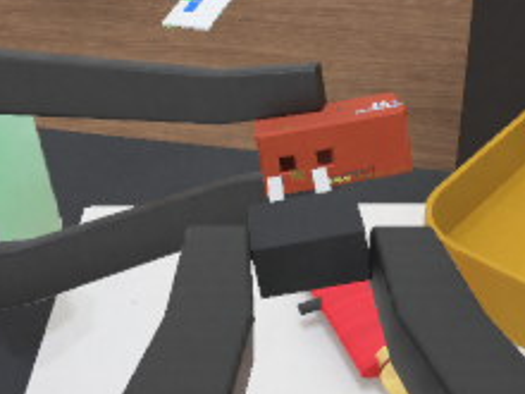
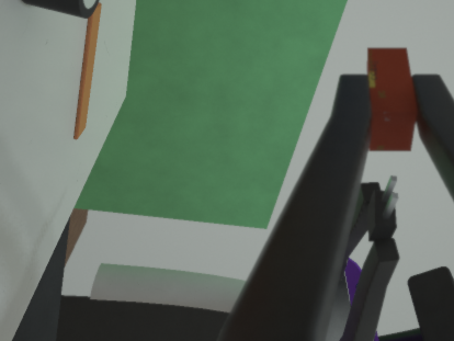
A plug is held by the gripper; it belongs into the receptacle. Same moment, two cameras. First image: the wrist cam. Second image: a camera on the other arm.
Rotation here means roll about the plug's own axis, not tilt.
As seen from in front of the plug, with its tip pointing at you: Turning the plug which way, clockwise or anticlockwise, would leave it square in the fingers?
anticlockwise
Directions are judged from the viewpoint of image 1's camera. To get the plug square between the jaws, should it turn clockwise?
yes
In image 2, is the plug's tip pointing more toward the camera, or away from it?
toward
